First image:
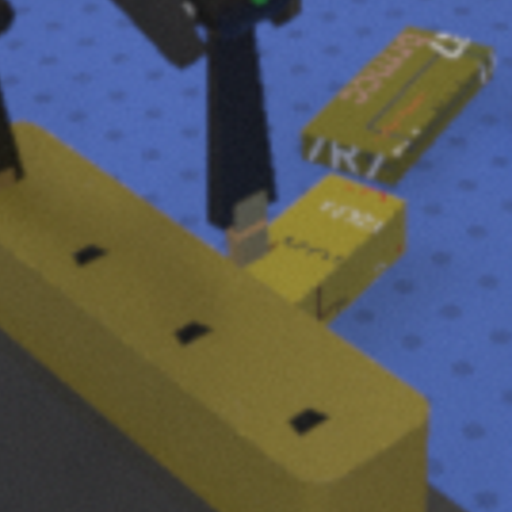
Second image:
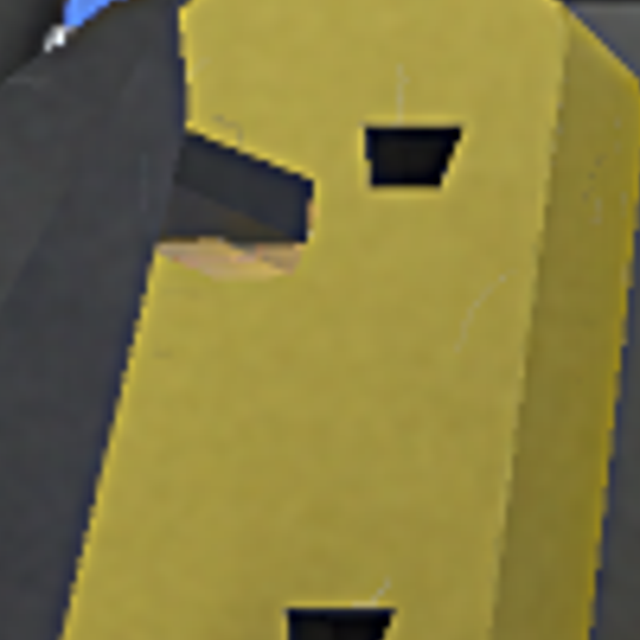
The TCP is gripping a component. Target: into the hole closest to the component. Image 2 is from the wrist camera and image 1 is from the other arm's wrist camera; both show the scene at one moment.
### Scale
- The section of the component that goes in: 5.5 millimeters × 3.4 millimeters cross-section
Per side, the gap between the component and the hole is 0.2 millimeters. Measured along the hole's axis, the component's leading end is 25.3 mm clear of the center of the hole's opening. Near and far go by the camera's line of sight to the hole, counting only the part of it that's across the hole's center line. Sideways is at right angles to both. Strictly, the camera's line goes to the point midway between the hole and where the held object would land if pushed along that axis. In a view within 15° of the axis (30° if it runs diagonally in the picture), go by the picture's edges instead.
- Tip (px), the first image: (246, 257)
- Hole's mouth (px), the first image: (306, 420)
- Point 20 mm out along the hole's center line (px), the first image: (302, 313)
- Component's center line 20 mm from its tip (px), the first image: (237, 131)
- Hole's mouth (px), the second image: (409, 157)
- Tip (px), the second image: (262, 244)
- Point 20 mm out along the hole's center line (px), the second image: (295, 83)
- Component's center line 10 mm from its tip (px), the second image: (186, 208)
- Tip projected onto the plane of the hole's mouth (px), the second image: (414, 316)
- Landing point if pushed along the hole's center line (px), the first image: (256, 394)
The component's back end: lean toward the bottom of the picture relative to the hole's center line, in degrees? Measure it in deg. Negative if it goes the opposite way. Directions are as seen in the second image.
0
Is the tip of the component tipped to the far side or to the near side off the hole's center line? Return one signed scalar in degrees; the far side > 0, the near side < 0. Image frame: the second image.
0
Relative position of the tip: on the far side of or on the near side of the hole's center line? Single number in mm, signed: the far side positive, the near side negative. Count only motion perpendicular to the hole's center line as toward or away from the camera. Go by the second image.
-5.8
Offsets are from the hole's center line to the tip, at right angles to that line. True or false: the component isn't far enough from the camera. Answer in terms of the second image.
True
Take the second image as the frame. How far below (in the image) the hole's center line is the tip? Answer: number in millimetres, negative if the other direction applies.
7.5
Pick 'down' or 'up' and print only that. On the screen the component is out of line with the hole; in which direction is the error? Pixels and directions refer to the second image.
down
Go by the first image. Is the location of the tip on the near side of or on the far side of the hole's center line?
Far side
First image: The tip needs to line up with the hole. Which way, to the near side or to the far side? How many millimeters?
Near side, 6.2 mm
